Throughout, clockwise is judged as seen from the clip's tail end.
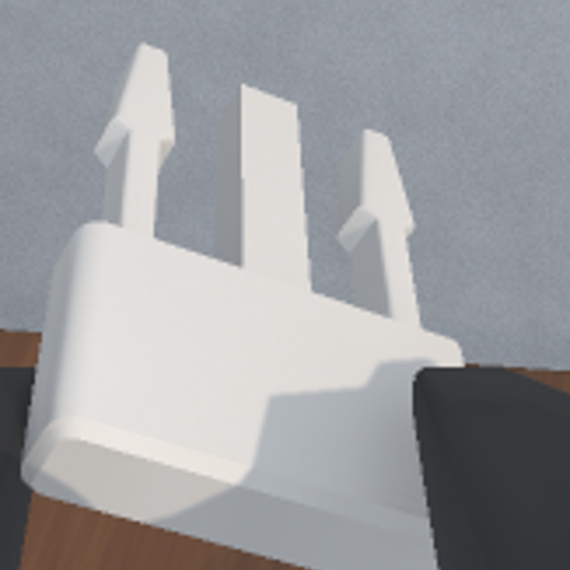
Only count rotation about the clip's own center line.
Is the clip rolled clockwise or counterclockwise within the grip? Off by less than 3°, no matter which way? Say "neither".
clockwise

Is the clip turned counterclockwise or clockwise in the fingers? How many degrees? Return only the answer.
26° clockwise
